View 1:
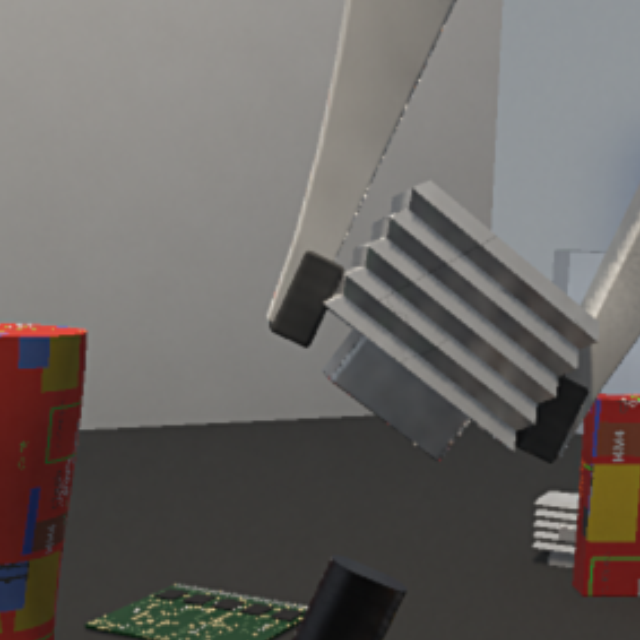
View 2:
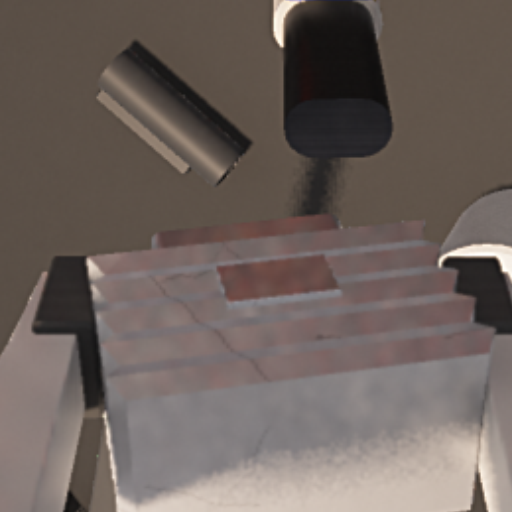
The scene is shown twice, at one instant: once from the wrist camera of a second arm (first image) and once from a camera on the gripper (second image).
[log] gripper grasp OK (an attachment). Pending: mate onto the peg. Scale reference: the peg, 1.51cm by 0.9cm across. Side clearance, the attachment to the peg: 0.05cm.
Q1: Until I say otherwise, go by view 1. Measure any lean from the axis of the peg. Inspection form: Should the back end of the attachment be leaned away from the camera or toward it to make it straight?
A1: The back end should be leaned 2.7° toward the camera.

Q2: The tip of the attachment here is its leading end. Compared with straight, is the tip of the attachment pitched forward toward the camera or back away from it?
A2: The tip is pitched forward toward the camera.

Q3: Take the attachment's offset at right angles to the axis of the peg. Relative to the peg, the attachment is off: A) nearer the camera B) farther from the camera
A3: A

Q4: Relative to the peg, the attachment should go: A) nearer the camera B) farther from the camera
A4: B

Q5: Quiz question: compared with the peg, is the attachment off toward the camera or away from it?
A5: Toward it

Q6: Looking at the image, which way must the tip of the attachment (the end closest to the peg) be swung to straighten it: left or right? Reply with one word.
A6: right

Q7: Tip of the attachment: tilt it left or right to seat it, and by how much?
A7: Right by 11.8°

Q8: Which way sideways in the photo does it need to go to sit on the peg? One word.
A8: right
